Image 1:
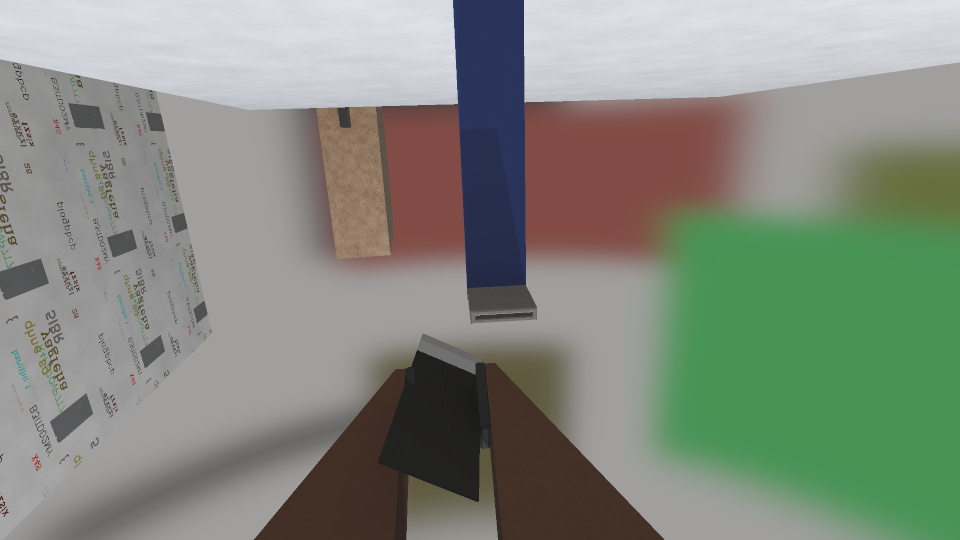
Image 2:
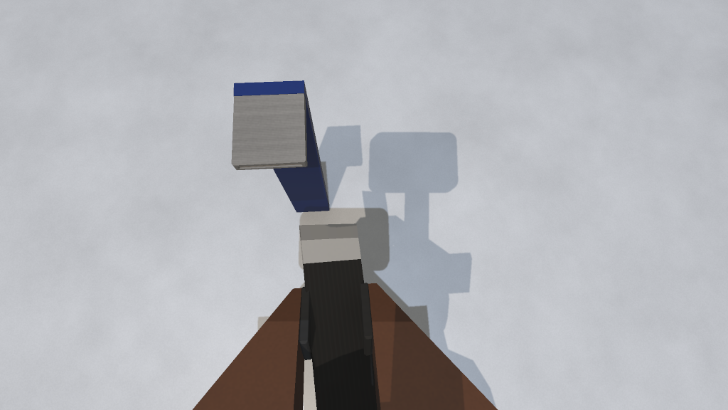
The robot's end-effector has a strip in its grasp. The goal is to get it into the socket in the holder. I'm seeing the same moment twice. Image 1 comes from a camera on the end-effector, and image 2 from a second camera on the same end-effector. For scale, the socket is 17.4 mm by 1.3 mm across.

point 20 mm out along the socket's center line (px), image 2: [269, 235]
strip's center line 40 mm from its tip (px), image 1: [435, 442]
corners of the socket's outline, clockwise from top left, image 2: [238, 166], [300, 163], [301, 165], [239, 168]
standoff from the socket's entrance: 18 mm
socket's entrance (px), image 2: [270, 166]
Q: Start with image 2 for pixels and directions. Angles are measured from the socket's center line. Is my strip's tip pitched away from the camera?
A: No.
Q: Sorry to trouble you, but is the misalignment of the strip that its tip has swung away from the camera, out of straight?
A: No
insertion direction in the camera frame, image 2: [-0.07, -0.96, 0.28]
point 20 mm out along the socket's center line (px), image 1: [512, 345]
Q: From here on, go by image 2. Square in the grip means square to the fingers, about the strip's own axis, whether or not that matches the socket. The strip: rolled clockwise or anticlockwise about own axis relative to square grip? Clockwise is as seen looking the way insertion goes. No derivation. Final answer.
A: clockwise
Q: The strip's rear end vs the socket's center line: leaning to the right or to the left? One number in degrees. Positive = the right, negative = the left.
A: 4
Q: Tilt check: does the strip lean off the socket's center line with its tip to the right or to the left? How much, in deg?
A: left, 4°
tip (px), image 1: [451, 346]
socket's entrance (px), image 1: [504, 316]
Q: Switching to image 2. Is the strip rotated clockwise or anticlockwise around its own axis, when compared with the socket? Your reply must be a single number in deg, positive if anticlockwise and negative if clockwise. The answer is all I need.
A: -27
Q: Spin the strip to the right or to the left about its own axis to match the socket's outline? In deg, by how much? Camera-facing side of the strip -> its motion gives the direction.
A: left, 27°
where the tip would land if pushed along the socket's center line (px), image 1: [451, 319]
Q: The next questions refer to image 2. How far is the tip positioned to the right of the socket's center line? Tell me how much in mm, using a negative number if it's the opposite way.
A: 16
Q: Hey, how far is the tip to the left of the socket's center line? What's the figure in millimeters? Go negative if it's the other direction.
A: -16
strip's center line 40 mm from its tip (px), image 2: [347, 383]
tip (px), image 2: [328, 224]
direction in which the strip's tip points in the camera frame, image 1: [0.01, -0.25, 0.97]
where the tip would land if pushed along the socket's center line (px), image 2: [326, 163]
